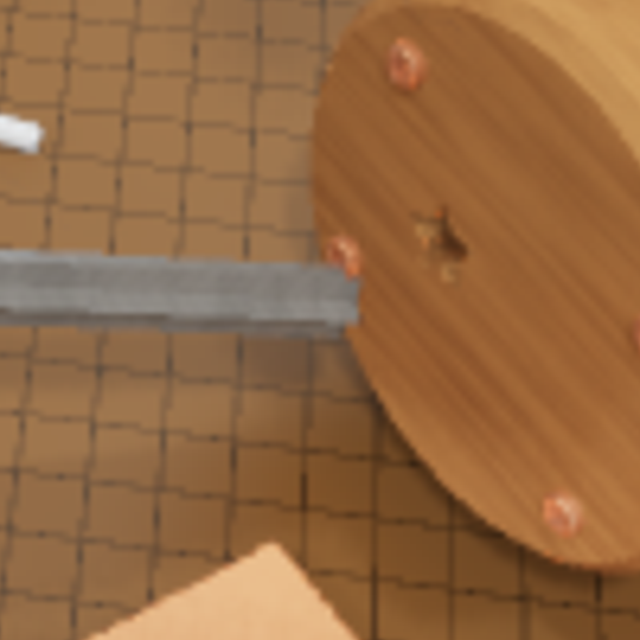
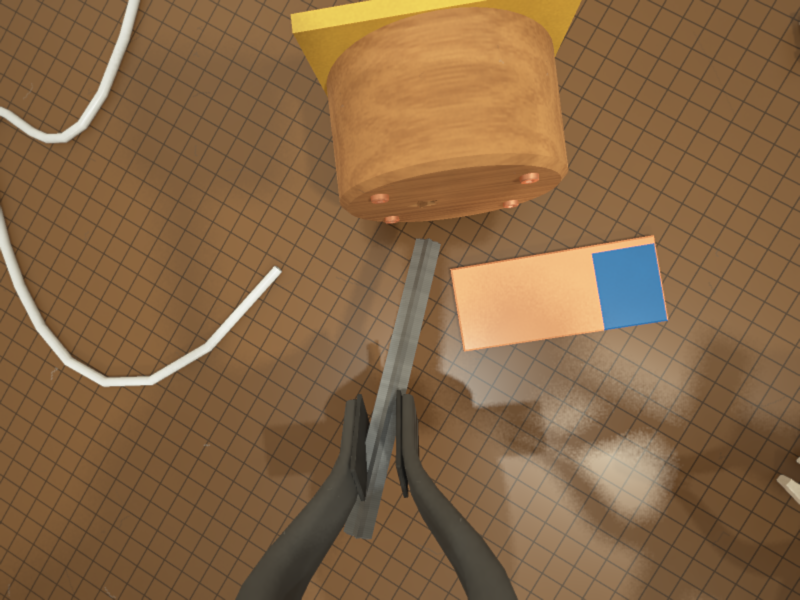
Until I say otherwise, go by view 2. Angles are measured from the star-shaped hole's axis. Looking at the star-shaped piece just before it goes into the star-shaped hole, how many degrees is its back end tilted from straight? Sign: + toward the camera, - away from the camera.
+14.4°
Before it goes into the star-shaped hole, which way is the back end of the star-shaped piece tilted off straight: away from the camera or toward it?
The back end is tilted 14.4° toward the camera.
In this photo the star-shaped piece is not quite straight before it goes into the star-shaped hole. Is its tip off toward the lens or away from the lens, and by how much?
Away from the lens, 14.4°
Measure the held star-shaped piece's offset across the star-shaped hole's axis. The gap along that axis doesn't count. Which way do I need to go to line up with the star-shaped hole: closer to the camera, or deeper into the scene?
Closer to the camera.
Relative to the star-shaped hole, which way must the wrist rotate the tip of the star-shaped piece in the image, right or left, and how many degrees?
Left, 19.0 degrees
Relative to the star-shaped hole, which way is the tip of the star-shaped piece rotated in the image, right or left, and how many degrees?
Right, 19.0 degrees
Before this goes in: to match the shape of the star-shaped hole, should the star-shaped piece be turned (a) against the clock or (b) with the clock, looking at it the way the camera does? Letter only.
a
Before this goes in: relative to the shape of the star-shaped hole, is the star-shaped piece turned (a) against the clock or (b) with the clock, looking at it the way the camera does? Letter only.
b
